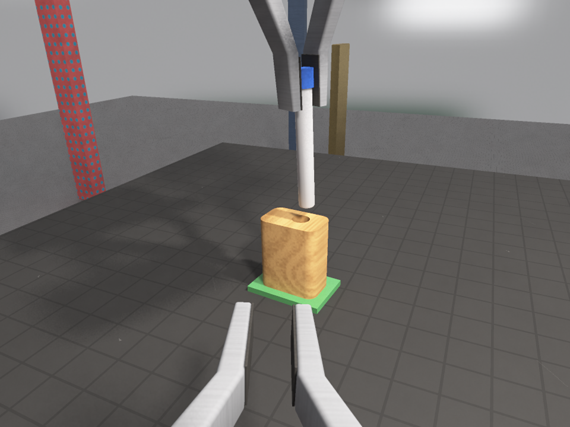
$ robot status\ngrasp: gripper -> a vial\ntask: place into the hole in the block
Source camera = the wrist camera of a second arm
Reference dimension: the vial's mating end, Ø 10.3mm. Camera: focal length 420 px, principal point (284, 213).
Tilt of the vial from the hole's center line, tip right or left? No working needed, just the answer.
right

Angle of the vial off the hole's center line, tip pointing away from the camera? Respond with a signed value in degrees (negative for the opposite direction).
2

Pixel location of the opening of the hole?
(300, 219)

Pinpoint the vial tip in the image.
(306, 205)

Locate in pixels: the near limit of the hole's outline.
(300, 222)

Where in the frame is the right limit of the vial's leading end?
(313, 205)

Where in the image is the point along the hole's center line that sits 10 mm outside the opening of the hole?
(300, 204)

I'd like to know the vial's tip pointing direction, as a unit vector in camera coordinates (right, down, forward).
[0.05, 0.91, 0.42]

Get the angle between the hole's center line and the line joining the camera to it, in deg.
66

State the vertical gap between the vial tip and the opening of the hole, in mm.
10

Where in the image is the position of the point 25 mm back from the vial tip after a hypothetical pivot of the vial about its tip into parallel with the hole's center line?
(307, 167)

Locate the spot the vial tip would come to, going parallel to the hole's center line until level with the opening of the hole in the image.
(306, 220)
